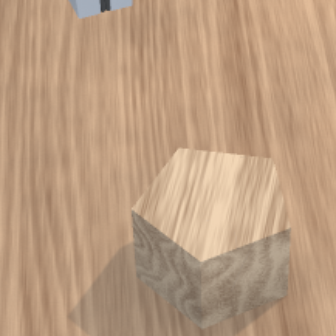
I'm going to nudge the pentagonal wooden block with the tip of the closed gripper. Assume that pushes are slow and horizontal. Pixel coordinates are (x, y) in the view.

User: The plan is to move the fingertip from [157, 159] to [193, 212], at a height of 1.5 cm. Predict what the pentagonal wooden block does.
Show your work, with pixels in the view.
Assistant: In the view, it goes mostly down.
The center of mass is at [215, 234]. Projected to the push's height, it's at [215, 245].
The push's line passes through the center of mass.
Pushing down, through the center of mass, slides it with almost no turn.
Answer: It slides along with almost no turn.
